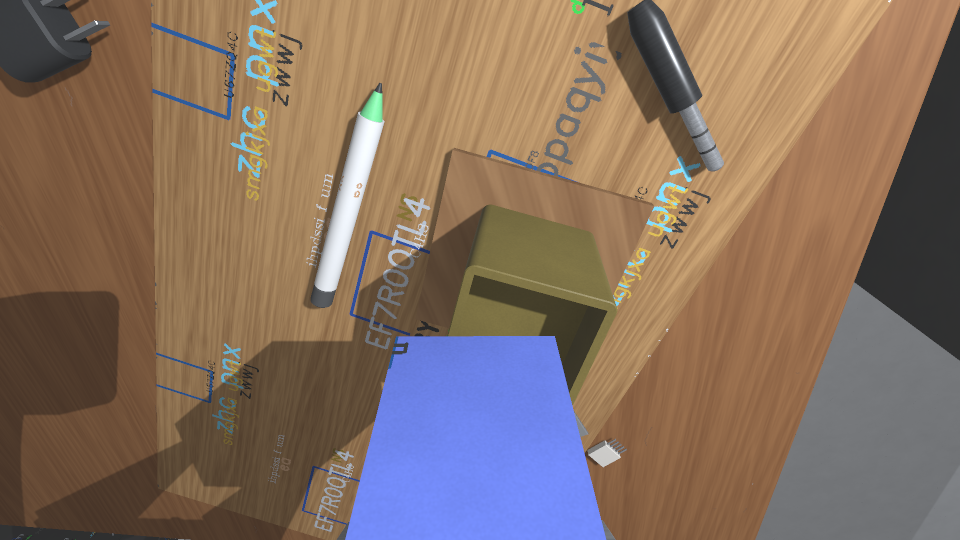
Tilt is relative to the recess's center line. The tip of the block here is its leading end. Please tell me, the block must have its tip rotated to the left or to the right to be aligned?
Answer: To the right.
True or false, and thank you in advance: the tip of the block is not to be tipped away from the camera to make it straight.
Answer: False
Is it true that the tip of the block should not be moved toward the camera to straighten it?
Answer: Yes
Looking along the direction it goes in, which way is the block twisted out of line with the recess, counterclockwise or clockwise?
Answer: It's twisted 14° counterclockwise out of line.
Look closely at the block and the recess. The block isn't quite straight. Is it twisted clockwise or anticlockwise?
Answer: anticlockwise
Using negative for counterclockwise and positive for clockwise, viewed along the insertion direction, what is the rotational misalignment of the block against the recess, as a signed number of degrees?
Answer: -14°
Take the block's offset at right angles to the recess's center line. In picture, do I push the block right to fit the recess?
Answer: Yes
